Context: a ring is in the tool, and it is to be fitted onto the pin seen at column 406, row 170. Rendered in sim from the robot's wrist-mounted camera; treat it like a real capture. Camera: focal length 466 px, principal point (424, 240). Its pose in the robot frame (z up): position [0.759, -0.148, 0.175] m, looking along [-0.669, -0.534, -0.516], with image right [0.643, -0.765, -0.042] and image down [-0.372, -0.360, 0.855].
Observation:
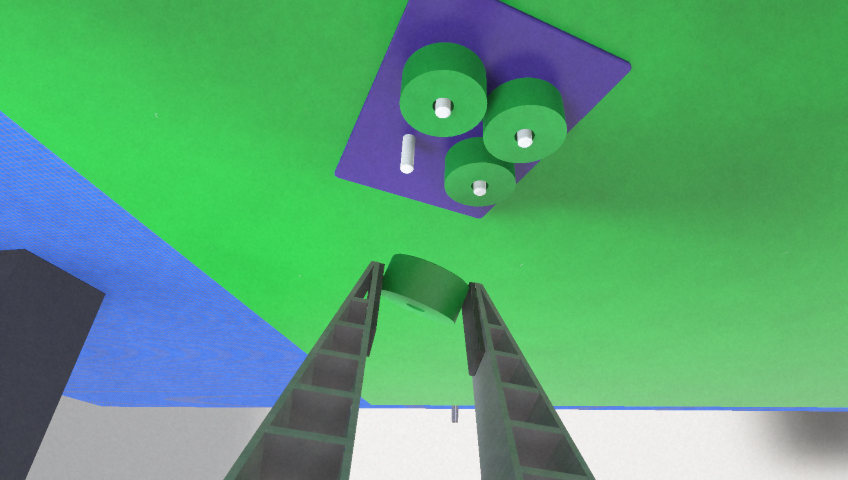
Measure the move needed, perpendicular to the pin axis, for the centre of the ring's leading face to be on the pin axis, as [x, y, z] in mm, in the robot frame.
[-1.6, 15.6, 0.0]
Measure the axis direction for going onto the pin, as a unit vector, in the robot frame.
[0.00, 0.00, -1.00]
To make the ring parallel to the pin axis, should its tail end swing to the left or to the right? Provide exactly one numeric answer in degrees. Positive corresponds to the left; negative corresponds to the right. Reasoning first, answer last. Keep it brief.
Leading end at (430, 272)
10 mm back along its center line: (421, 293)
If it were straight, that would be at (429, 293)
The difference has a component of 8.2 px to the left
At about 2.38 px/mm, that's 8.2 / 2.38 = 3.4 mm
Its tail end leans asin(3.4 / 10) = 20° that way, so its leading end points to the right
=> -20
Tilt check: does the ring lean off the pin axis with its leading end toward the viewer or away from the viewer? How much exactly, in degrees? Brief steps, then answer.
Leading end at (430, 272)
10 mm back along its center line: (421, 293)
If it were straight, that would be at (429, 293)
The difference has a component of 2.3 px away from the viewer
At about 1.0 px/mm, that's 2.3 / 1.0 = 2.3 mm
Its tail end leans asin(2.3 / 10) = 13° that way, so its leading end points toward the viewer
=> Toward, 13°
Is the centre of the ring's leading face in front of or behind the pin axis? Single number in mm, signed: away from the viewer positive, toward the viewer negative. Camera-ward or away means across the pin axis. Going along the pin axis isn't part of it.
+8.3
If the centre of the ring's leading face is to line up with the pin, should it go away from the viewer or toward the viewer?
Toward
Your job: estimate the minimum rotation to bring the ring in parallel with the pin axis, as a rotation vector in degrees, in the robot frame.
[8, 23, 0]
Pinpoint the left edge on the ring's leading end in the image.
(393, 256)
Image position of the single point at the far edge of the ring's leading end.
(432, 282)
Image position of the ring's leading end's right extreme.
(468, 288)
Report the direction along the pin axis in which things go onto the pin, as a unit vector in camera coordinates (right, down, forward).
[0.04, -0.86, 0.52]
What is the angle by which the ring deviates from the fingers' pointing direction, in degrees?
47°
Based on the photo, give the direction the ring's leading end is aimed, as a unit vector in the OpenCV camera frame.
[0.39, -0.88, 0.27]
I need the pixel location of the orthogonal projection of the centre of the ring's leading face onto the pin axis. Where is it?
(399, 261)
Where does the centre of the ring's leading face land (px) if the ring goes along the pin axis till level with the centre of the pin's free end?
(434, 183)
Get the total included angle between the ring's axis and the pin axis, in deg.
25°
